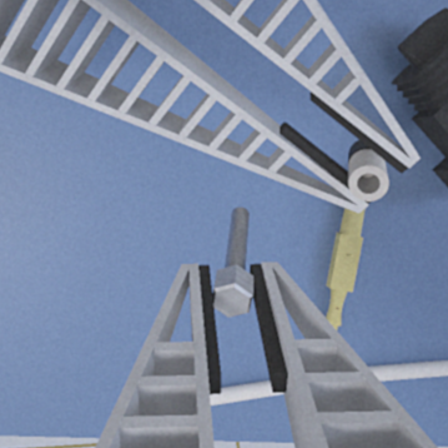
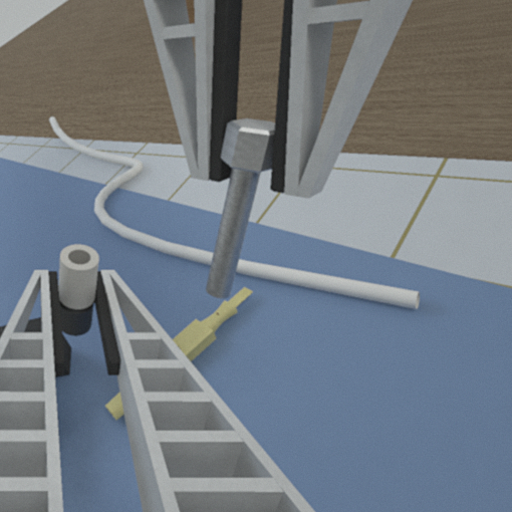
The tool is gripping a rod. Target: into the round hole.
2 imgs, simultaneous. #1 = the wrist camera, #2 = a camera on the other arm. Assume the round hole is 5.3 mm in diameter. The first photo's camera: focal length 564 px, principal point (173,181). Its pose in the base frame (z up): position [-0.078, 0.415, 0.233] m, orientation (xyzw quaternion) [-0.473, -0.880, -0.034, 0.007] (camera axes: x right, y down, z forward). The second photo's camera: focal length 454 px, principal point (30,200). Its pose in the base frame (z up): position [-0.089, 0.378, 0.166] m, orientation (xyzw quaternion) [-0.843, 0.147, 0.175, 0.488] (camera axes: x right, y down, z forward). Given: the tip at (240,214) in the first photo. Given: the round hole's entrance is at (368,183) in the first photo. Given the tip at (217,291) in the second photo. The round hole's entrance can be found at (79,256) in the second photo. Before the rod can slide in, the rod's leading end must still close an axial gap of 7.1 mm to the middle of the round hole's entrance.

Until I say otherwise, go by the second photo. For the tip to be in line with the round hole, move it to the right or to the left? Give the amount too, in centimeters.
2.88 cm left
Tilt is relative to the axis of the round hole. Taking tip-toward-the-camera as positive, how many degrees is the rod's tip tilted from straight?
10 degrees
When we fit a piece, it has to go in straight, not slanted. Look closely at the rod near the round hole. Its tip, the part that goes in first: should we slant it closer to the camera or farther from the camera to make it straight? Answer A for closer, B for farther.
B
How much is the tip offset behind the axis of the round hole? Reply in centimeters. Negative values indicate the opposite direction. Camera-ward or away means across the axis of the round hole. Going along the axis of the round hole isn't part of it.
-0.94
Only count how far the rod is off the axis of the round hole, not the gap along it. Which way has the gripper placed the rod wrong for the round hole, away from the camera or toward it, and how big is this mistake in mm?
Toward the camera, 9.4 mm.
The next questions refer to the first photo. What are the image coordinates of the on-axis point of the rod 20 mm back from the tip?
(235,263)
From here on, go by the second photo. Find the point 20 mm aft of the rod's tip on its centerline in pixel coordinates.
(240,195)
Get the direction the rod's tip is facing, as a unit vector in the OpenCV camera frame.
[-0.02, 0.91, 0.42]
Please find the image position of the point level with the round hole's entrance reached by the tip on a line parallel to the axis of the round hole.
(209,316)
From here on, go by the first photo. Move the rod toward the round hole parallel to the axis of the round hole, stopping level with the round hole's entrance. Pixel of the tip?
(245,203)
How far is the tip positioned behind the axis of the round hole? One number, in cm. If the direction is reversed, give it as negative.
1.08
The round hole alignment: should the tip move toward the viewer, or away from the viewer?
Toward
